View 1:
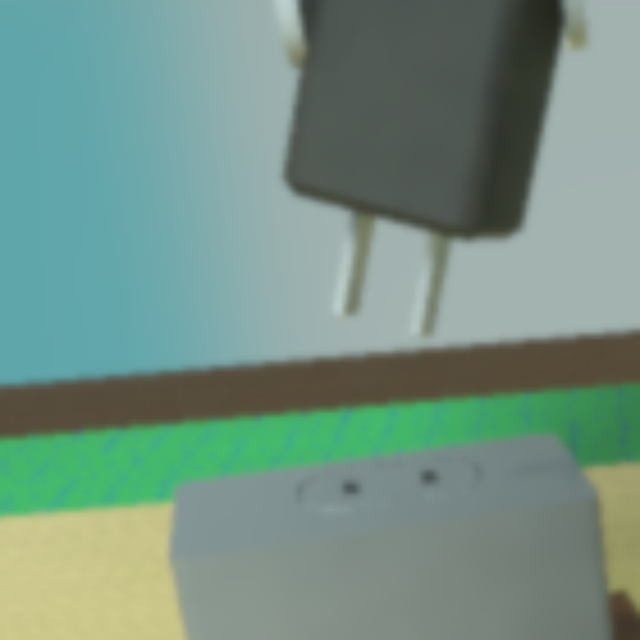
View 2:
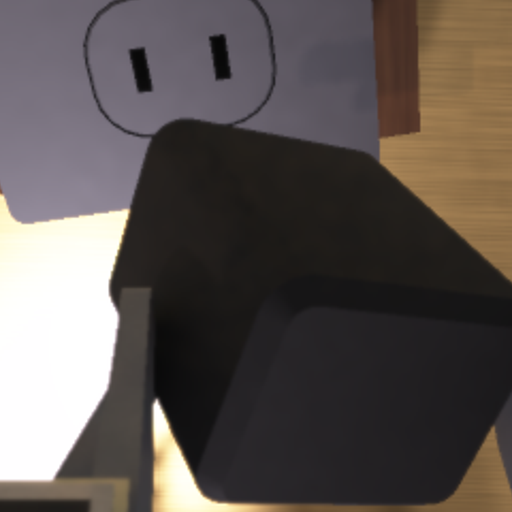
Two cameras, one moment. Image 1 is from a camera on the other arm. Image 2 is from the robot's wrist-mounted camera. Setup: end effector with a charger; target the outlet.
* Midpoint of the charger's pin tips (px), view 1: [383, 326]
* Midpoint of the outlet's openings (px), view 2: [180, 64]
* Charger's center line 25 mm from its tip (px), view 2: [263, 257]
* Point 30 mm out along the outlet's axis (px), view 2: [177, 154]
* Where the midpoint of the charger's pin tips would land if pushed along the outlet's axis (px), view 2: [198, 90]
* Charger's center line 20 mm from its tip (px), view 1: [407, 196]
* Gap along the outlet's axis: 26.1 mm

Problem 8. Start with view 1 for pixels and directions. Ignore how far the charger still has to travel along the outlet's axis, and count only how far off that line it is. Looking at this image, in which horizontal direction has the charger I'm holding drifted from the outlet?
To the right.

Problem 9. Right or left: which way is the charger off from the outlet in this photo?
It's off to the right.

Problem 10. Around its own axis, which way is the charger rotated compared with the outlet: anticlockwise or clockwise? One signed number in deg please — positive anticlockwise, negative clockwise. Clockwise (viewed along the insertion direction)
-28

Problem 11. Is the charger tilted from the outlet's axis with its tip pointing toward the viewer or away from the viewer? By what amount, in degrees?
1° toward
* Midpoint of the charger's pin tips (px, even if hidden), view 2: [198, 169]

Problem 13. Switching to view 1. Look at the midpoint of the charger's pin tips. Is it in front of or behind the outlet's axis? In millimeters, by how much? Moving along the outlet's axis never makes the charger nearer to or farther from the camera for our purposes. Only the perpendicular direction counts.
4.8 mm in front

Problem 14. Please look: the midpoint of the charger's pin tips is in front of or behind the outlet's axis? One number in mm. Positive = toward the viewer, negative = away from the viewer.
4.8

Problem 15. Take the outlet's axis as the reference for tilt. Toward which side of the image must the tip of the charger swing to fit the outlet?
Right

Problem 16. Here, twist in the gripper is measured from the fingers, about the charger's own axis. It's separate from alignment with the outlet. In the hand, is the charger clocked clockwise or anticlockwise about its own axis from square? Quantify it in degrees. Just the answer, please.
18° clockwise
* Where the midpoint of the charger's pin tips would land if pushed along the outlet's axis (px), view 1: [406, 488]
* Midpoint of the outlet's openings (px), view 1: [390, 482]

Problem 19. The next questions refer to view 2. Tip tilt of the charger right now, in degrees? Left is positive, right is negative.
+18°

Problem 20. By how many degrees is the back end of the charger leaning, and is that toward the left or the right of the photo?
18°, toward the right.

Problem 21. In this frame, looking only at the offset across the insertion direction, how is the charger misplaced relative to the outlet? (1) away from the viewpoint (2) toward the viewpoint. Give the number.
1

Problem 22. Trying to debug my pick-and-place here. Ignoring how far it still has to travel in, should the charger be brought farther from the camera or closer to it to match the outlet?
Closer
